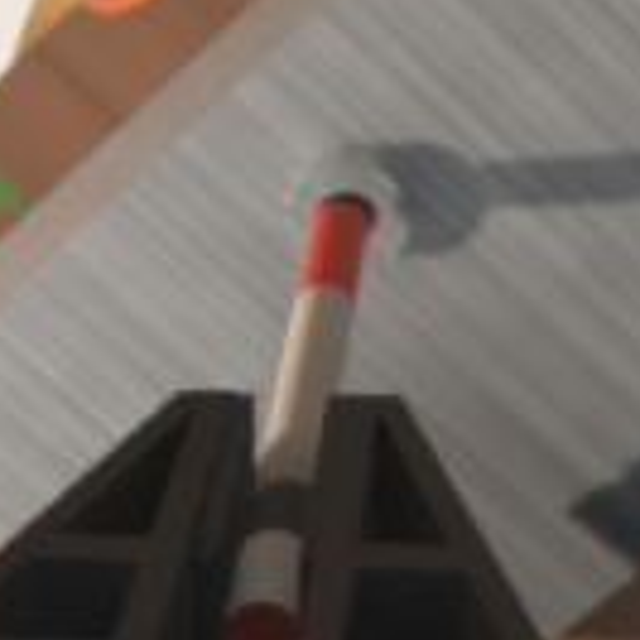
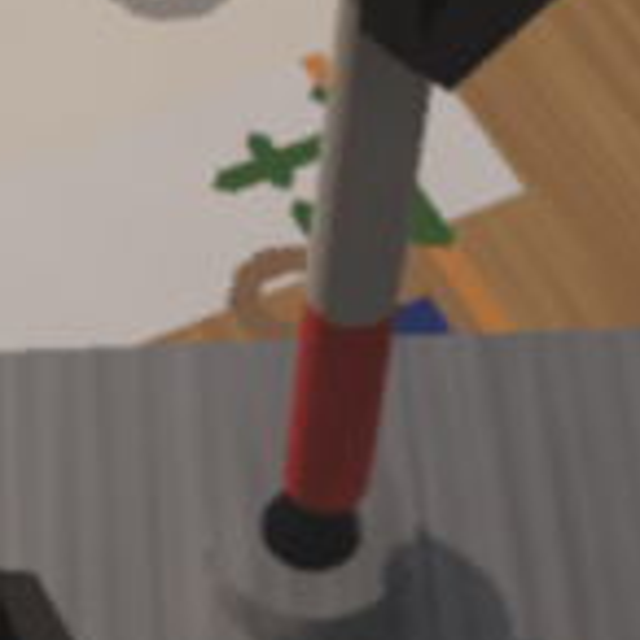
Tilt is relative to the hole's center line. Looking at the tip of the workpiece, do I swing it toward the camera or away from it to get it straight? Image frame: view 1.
Toward
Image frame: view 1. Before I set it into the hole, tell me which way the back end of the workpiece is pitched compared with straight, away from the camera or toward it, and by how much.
Toward the camera by 2.1°
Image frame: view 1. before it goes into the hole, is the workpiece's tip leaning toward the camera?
no
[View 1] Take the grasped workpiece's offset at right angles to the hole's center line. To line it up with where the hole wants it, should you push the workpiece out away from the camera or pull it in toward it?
Push out
